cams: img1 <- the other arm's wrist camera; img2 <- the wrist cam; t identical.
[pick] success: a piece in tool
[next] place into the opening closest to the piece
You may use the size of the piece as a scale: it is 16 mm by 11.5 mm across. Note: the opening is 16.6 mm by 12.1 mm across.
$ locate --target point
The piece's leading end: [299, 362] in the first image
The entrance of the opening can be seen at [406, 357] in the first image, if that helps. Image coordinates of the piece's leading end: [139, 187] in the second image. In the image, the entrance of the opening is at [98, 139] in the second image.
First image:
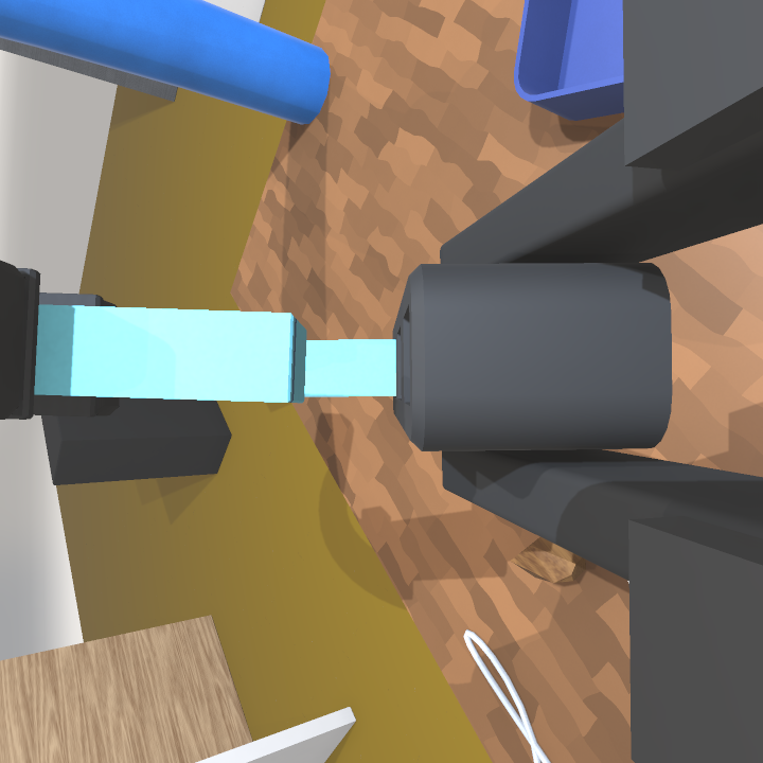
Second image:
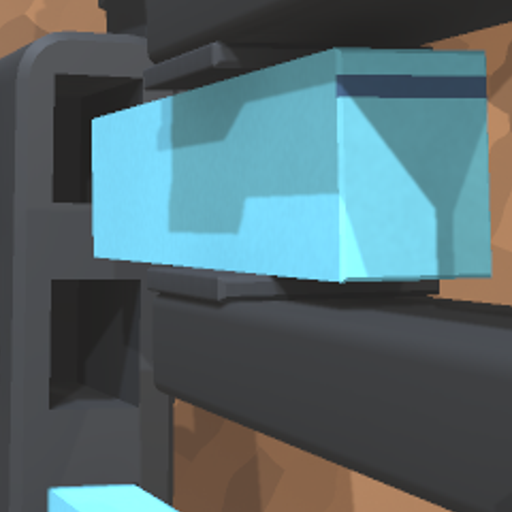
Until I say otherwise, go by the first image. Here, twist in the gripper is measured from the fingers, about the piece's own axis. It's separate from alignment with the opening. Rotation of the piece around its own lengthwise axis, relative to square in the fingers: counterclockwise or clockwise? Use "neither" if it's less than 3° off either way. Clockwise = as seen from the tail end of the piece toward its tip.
neither

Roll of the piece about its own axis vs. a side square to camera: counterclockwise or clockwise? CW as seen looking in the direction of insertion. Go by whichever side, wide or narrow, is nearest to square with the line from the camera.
counterclockwise

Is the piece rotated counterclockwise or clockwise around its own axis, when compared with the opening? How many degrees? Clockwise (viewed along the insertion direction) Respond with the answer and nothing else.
counterclockwise, 1.9°

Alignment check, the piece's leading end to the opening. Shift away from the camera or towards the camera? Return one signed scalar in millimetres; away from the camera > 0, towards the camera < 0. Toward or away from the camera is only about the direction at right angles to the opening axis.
-6.6

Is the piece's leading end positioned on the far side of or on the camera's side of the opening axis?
far side

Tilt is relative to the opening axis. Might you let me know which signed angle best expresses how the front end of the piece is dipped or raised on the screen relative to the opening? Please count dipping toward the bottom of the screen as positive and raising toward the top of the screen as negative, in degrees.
+2.4°

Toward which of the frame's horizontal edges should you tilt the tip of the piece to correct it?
Toward the top edge
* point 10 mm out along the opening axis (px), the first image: [330, 358]
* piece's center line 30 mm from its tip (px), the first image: [85, 355]
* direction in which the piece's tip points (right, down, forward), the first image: [1.00, 0.03, 0.02]
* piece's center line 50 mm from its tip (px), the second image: [336, 170]
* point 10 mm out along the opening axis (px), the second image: [124, 134]
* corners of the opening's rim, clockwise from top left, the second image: [54, 73], [143, 77], [141, 204], [52, 202]
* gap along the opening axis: 14.8 mm
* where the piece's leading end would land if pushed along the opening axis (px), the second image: [98, 190]
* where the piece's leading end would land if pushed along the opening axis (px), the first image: [404, 361]

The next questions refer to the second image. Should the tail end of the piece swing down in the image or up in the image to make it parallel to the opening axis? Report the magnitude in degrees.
down, 0.3°

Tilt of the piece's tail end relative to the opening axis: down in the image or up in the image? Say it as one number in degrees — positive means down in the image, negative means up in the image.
-0.3
